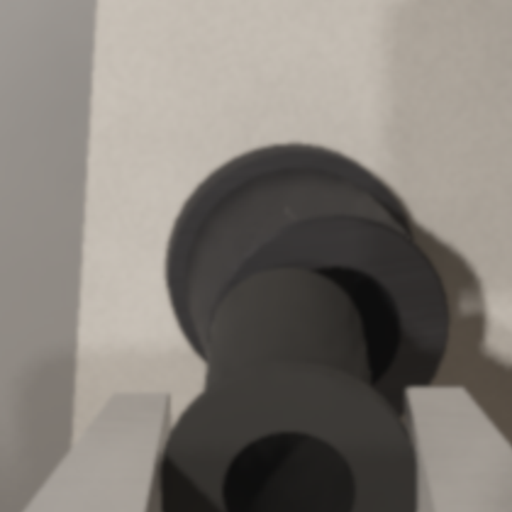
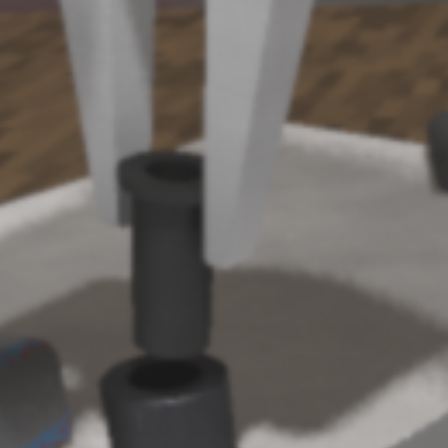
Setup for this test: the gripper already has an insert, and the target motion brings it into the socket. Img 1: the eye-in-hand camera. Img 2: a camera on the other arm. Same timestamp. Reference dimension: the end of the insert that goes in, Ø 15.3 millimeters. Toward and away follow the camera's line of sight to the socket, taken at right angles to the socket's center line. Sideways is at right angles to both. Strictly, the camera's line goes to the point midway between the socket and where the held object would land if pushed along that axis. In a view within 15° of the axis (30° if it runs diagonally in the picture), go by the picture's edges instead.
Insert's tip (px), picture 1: [286, 340]
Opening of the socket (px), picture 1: [330, 335]
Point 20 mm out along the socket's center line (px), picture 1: [375, 408]
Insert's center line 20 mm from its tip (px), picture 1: [287, 424]
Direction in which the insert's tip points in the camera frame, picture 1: [0.03, -0.40, 0.92]
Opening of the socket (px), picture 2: [163, 375]
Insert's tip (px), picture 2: [171, 339]
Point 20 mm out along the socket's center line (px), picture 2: [150, 278]
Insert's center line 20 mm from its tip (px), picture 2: [173, 240]
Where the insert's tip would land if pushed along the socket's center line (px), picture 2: [177, 387]
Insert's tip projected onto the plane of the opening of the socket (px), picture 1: [269, 308]

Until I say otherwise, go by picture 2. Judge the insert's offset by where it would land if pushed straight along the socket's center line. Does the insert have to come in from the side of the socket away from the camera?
No

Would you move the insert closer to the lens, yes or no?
No

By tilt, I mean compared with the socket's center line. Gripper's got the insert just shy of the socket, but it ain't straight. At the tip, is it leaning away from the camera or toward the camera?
Away

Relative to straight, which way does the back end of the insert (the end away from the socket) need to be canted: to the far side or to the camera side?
Far side

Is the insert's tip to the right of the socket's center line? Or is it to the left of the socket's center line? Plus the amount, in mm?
2 mm right

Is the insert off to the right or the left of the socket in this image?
The right

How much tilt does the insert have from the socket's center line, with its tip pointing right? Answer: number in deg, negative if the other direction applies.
-8

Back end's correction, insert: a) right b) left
b

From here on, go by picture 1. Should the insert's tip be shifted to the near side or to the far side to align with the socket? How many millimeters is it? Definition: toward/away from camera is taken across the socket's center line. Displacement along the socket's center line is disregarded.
6 mm to the far side

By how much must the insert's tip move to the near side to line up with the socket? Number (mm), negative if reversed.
-6

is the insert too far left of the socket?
yes

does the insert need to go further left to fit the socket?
no
